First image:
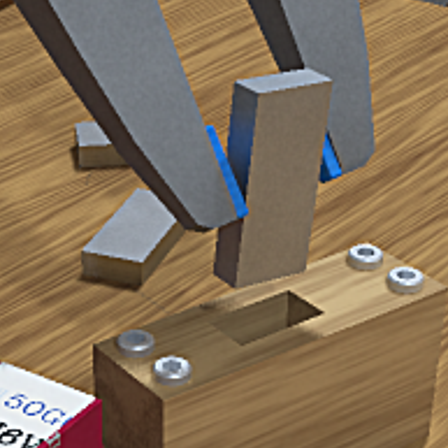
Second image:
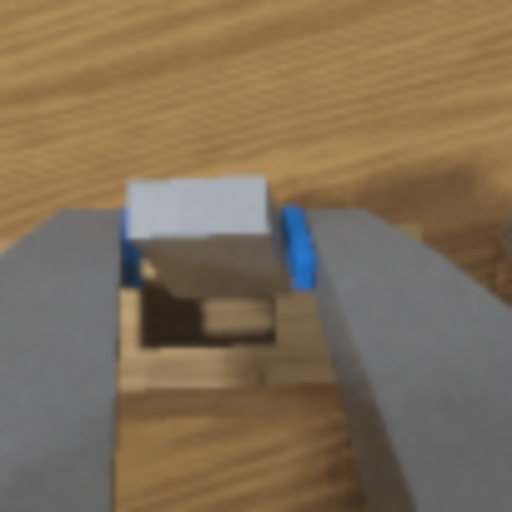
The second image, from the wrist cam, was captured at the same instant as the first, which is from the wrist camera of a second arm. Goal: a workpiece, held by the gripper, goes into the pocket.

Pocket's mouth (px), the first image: (265, 317)
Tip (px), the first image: (259, 273)
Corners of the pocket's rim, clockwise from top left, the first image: (205, 321), (288, 289), (325, 313), (241, 345)
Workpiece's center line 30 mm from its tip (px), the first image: (280, 108)
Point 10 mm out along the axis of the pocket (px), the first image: (268, 268)
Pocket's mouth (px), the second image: (206, 310)
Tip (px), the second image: (233, 273)
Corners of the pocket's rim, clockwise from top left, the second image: (137, 276), (273, 271), (277, 345), (138, 349)
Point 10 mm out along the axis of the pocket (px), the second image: (203, 295)
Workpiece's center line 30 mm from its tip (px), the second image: (202, 217)
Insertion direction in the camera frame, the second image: [0.08, 0.41, 0.91]
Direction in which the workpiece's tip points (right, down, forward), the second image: [0.18, 0.40, 0.90]
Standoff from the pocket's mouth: 12 mm
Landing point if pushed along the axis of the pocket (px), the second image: (235, 291)
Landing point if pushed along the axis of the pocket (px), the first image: (256, 330)
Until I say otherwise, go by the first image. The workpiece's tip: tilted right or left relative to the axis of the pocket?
Left
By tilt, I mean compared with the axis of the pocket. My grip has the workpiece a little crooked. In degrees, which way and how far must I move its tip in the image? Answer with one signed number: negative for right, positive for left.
-4°
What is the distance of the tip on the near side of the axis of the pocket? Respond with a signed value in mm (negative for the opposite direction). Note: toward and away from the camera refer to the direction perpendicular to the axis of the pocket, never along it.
5
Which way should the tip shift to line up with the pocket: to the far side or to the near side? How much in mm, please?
Far side, 5 mm
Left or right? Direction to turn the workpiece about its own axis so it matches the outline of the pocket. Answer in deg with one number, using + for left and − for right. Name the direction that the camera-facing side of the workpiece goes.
-1
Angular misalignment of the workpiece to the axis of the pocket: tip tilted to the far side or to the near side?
Near side
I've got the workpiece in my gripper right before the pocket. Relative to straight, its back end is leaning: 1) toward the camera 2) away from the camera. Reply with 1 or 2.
2
